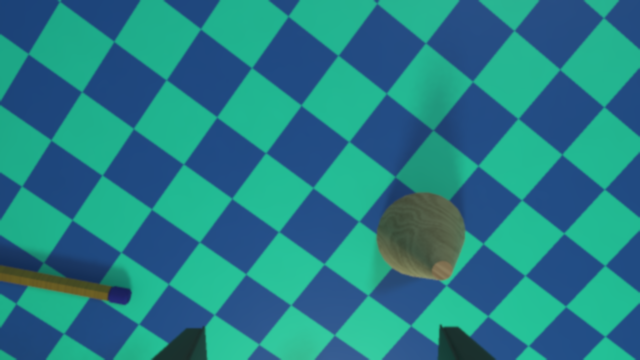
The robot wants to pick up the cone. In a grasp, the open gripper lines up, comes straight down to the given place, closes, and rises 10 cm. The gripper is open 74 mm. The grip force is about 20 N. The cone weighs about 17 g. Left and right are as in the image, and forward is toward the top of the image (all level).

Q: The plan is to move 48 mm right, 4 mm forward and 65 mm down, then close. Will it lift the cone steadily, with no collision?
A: Yes.

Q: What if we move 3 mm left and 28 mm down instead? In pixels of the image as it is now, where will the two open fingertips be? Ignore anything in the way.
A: (215, 301) and (412, 300)

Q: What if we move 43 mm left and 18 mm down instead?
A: (96, 315) and (305, 314)
